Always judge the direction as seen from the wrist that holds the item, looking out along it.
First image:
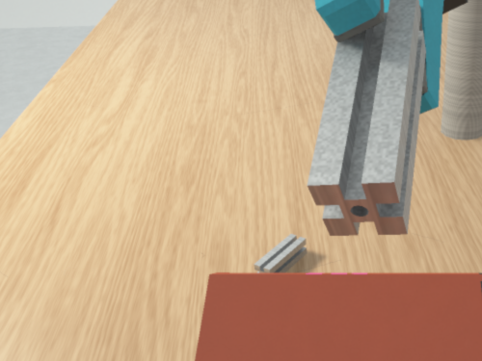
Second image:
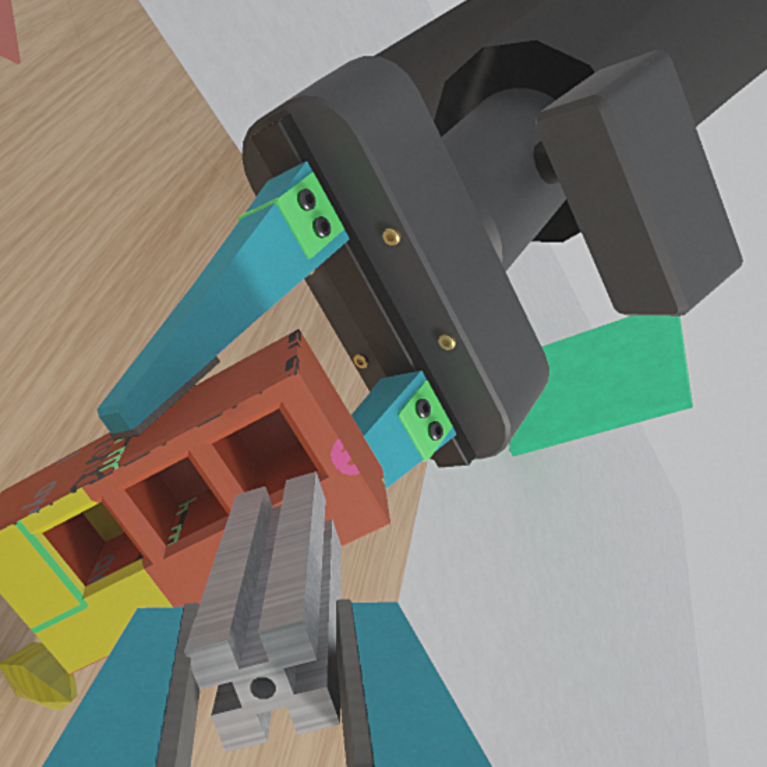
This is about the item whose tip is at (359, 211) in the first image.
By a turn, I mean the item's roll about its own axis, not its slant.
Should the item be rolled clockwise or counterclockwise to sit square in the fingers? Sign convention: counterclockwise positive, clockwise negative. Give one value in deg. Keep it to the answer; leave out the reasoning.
-17

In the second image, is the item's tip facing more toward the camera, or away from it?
away

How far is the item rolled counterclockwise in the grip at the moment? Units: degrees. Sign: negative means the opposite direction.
+17

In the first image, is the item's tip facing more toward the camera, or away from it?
toward
